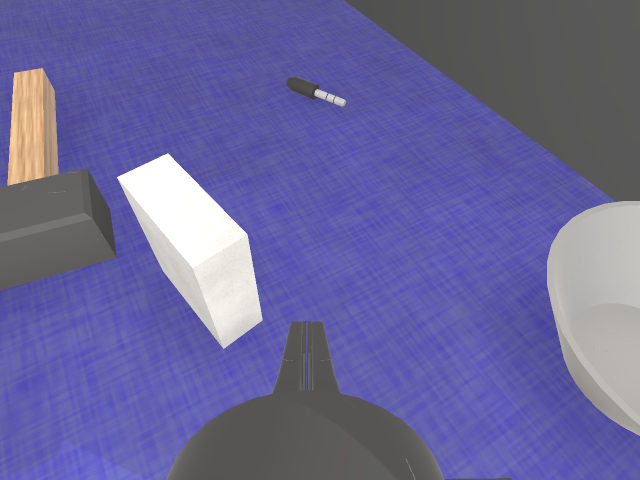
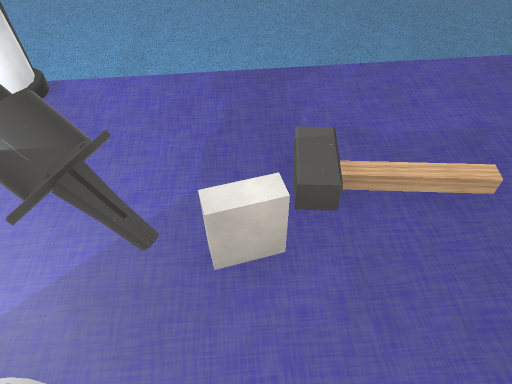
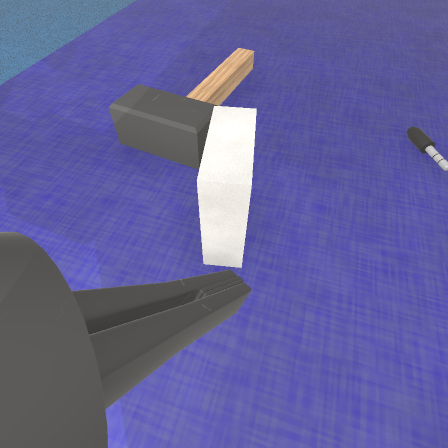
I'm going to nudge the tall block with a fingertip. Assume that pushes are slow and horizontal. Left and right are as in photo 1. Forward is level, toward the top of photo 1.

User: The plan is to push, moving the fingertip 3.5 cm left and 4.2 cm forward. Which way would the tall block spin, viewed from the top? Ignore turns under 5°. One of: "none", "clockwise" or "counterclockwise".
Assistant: counterclockwise
